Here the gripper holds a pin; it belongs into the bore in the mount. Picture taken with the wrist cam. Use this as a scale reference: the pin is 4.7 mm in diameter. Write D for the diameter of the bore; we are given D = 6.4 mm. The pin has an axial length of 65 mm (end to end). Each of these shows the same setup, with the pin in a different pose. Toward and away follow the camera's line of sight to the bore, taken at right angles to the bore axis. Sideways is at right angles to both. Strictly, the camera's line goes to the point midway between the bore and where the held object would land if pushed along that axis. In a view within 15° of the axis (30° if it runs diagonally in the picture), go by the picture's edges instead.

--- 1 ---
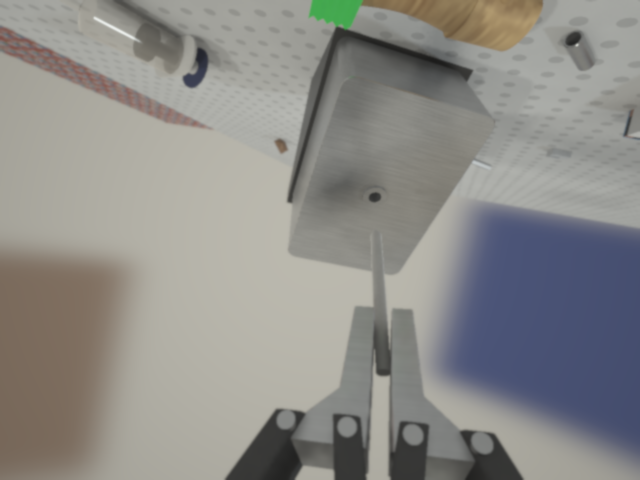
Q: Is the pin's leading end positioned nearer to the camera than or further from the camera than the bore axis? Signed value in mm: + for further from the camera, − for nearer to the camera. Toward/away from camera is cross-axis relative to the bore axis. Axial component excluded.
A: -5.4

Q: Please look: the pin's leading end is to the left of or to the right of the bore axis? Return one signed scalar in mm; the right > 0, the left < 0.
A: -2.0
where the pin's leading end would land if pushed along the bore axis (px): [369, 189]
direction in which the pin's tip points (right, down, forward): [0.08, -0.67, 0.74]
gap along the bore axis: 29.9 mm

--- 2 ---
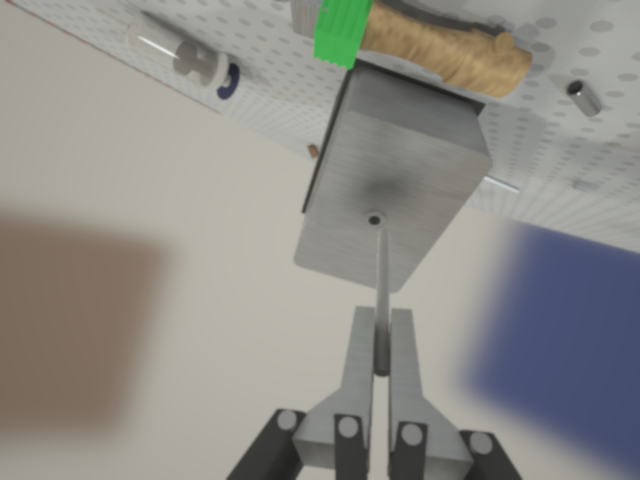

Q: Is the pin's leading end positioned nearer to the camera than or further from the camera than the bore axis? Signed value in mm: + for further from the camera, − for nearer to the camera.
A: -20.8

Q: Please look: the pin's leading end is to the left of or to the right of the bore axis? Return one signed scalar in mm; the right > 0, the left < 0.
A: 4.6
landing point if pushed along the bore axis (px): [385, 188]
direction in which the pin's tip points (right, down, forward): [0.13, -0.69, 0.71]
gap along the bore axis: 28.9 mm

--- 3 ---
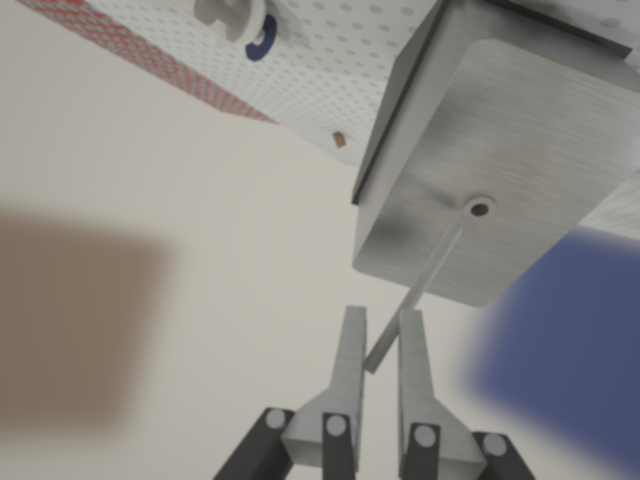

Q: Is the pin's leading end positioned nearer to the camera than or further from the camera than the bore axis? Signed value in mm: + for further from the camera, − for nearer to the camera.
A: 1.4

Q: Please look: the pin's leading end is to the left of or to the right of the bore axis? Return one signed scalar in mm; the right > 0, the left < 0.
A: -8.0
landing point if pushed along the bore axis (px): [458, 217]
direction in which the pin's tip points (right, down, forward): [0.58, -0.73, 0.36]
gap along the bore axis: 3.4 mm

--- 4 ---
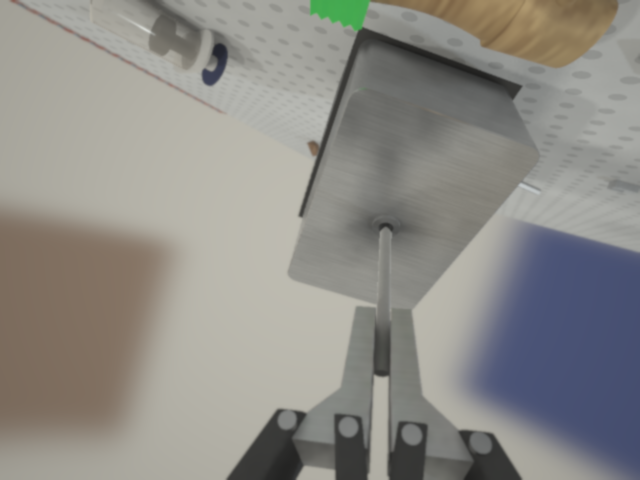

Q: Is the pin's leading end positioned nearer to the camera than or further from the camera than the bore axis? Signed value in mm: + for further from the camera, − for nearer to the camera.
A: 0.0

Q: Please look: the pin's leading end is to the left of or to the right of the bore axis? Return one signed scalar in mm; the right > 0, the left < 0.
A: 0.0
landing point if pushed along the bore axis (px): [385, 228]
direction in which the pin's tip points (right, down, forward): [0.15, -0.69, 0.71]
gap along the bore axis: 0.4 mm

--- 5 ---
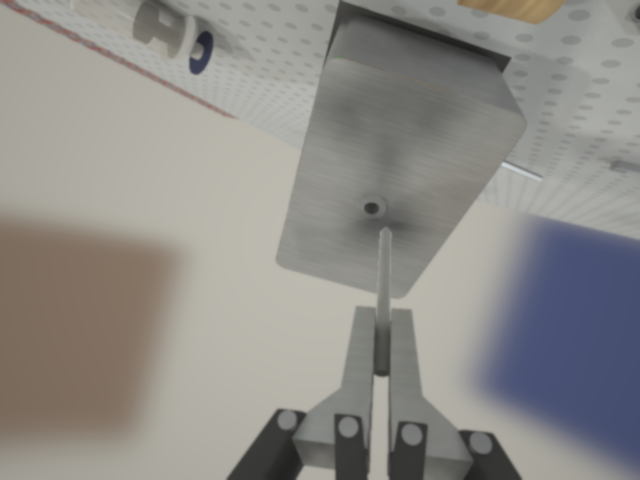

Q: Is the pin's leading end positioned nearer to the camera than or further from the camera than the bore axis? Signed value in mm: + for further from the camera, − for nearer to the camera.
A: 9.9

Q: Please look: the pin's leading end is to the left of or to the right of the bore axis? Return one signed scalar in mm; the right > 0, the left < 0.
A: 6.3
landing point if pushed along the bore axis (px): [385, 226]
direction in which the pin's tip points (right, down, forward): [0.15, -0.69, 0.71]
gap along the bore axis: 1.1 mm

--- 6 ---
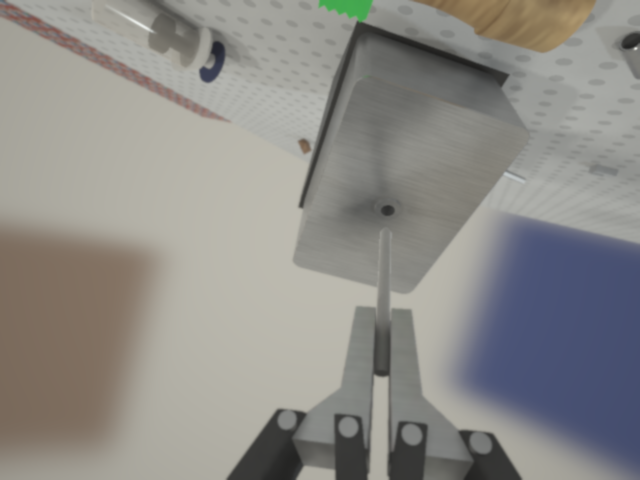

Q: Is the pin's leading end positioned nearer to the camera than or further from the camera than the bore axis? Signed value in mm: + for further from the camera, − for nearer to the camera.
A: -0.7

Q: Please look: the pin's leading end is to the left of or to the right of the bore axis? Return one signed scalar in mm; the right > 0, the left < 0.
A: -1.2
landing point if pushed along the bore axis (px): [384, 209]
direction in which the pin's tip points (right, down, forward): [0.15, -0.69, 0.71]
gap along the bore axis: 12.7 mm

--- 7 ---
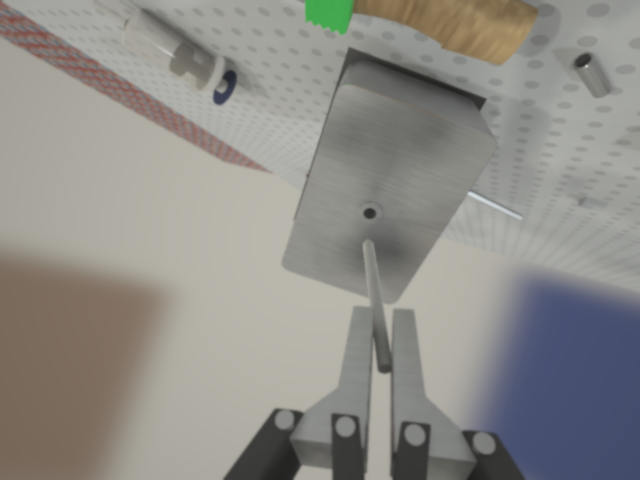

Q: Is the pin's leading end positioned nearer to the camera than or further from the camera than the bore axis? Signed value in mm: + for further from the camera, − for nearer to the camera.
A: 1.8

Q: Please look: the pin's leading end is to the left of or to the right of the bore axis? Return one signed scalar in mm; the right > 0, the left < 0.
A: 0.2
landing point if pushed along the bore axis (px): [369, 216]
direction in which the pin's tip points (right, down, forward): [0.02, -0.58, 0.81]
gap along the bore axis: 19.7 mm

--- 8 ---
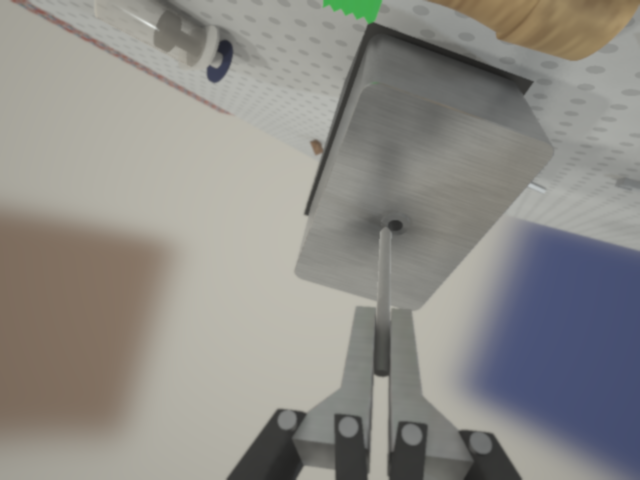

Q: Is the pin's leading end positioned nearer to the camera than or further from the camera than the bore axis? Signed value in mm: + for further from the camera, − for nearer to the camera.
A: 1.7

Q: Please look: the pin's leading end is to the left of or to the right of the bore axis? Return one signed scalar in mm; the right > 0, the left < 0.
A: -3.9
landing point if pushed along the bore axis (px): [385, 228]
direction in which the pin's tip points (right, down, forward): [0.15, -0.69, 0.71]
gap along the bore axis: 0.1 mm
